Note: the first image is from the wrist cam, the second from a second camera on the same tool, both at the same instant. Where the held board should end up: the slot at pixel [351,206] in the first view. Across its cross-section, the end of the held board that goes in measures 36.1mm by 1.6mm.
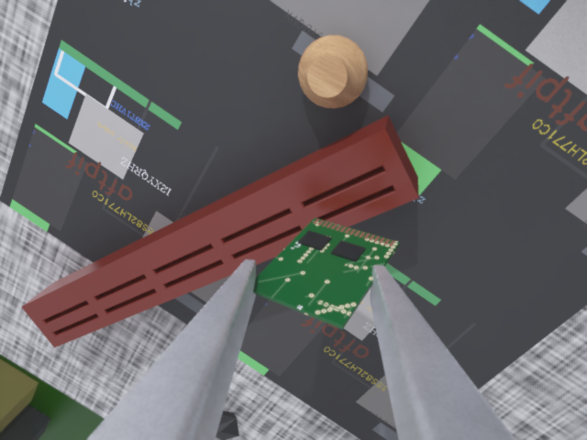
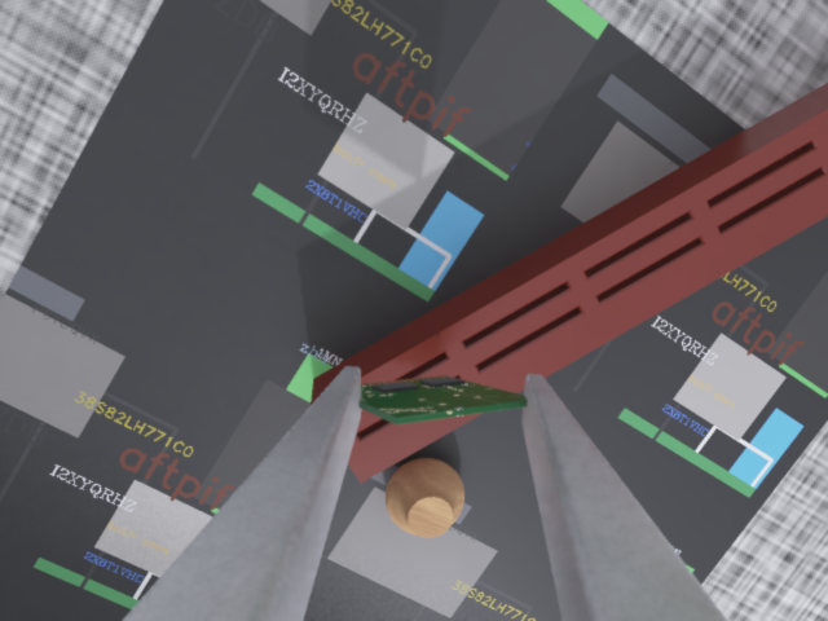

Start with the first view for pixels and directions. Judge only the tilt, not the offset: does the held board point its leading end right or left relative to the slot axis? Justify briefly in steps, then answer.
Leading end at [355, 230]
30 mm back along its center line: [317, 276]
If it were straight, that would be at [345, 268]
The difference has a component of 25.2 px left
At about 2.98 px/mm, that's 25.2 / 2.98 = 8.5 mm
Its tail end leans asin(8.5 / 30) = 16° that way, so its leading end points right
So: Right
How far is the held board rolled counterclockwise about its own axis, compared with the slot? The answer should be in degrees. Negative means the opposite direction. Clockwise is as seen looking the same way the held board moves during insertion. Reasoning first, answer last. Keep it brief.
Across its leading end, its midline runs from [314, 219] to [399, 243]
Matched to the slot, that would run from [320, 238] to [394, 221]
So it's rolled about 30° clockwise
So: -30
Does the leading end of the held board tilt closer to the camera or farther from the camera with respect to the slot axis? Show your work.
Leading end at [355, 230]
30 mm back along its center line: [317, 276]
If it were straight, that would be at [345, 268]
The difference has a component of 18.5 px farther from the camera
At about 2.52 px/mm, that's 18.5 / 2.52 = 7.3 mm
Its tail end leans asin(7.3 / 30) = 14° that way, so its leading end points closer to the camera
So: Closer
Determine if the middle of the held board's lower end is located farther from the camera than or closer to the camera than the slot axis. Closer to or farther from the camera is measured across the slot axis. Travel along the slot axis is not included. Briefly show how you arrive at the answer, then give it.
The first view: leading end at [355, 230], slot at [351, 206]
The second view: leading end at [388, 383], slot at [394, 385]
Let g be the gap along the axis, d the offset away from the first view's camera, and s the offset to the right in the first view
s ≈ 3.9 mm
In the first view it looks 8.6 mm out along the axis: 0.39 g + 0.92 d - 0.02 s = 8.6
In the second view it looks -0.8 mm out along the axis: 0.35 g - 0.85 d - 0.39 s = -0.8
Solving: g = 12.3 mm, d = 4.2 mm
So: Farther
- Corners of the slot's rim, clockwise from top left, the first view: [312, 221], [392, 186], [394, 191], [314, 225]
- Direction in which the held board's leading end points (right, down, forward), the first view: [0.53, -0.51, 0.68]
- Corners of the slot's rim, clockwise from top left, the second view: [341, 411], [444, 352], [448, 358], [345, 417]
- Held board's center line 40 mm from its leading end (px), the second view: [456, 406]
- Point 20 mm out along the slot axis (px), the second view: [401, 409]
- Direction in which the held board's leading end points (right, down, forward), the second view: [-0.43, -0.03, 0.90]
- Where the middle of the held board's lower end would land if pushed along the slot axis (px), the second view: [385, 370]
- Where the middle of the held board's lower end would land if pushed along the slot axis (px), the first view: [358, 218]
